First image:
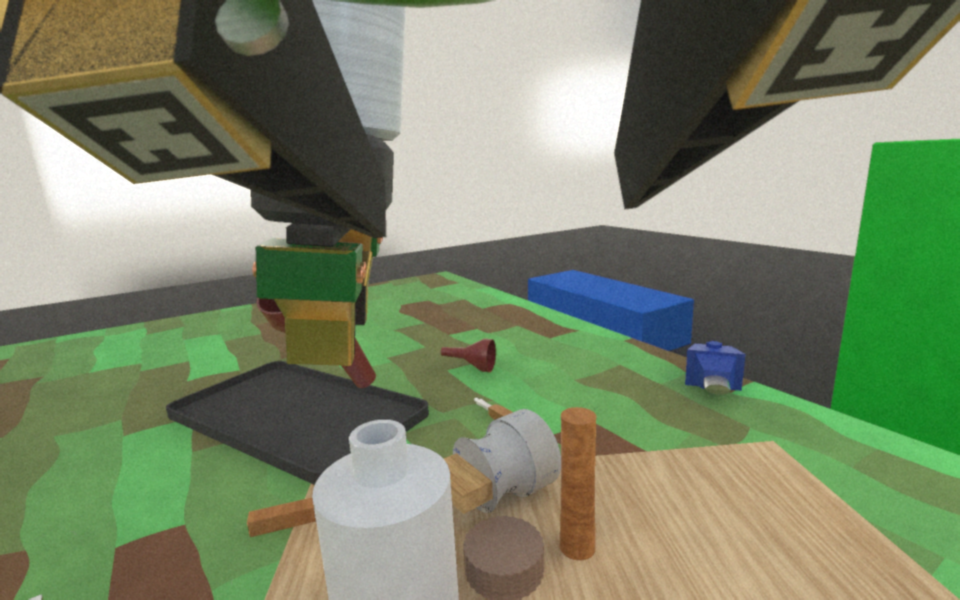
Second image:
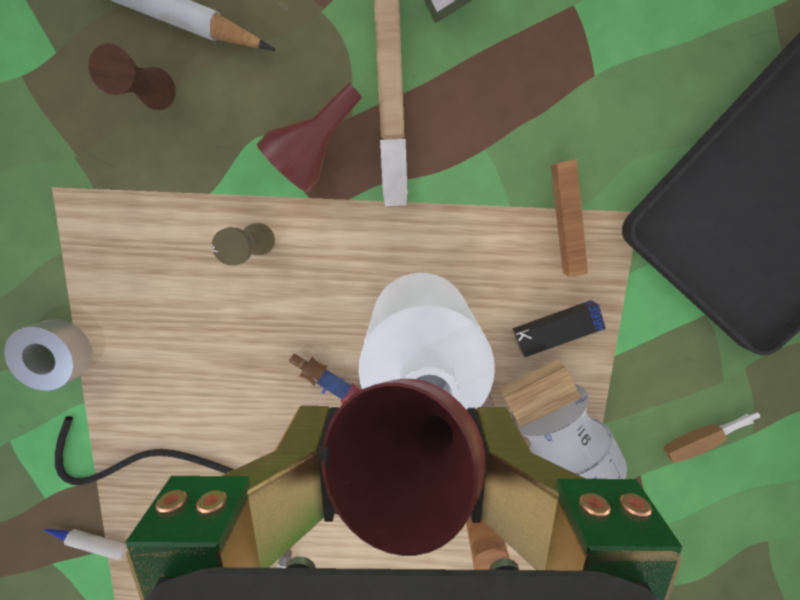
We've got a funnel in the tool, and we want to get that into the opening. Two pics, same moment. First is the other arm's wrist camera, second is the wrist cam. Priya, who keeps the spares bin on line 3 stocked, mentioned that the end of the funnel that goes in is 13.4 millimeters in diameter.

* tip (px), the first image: [366, 379]
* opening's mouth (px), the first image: [377, 433]
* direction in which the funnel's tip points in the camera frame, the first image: [0.30, 0.74, 0.60]
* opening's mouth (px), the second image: [429, 396]
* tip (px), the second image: [455, 418]
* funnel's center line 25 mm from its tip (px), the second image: [437, 432]
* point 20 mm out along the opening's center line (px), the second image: [432, 420]
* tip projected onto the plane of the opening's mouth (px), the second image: [449, 388]
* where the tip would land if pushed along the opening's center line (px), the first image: [371, 425]
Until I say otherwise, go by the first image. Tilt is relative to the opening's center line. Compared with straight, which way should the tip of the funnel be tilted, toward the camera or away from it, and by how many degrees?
Toward the camera, 18°
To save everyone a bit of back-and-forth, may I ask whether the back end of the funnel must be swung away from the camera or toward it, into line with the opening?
Away
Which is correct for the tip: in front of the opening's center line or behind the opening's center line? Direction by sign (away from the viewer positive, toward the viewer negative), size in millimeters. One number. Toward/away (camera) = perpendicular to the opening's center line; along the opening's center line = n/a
8.8
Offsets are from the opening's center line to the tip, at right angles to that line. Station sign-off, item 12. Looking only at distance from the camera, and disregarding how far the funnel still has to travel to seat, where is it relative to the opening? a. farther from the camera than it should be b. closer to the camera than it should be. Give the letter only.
a
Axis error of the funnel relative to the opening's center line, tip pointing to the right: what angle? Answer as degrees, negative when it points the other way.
20
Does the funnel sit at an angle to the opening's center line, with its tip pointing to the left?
no
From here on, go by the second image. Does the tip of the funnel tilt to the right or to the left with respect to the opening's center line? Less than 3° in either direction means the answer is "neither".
right
